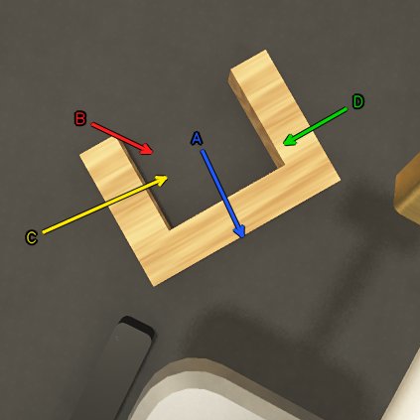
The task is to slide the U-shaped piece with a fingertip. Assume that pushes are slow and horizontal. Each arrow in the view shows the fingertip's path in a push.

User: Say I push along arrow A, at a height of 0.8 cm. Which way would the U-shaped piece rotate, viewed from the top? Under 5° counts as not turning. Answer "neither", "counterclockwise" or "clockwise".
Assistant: neither
